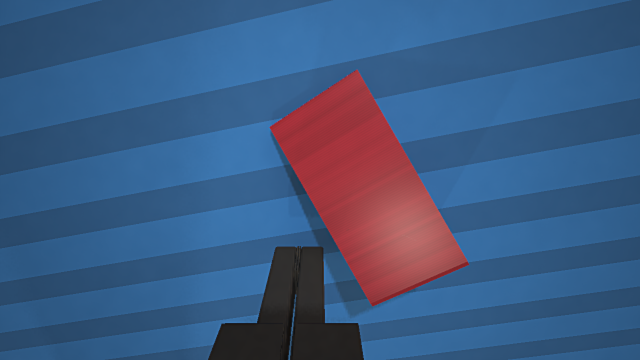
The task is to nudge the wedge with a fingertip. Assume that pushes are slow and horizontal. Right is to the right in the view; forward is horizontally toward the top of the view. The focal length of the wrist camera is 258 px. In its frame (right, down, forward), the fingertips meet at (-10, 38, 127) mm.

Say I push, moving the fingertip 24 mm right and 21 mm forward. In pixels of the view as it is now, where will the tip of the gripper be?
(350, 220)

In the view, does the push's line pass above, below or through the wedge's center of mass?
Through it

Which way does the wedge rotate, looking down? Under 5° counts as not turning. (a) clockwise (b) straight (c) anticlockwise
b
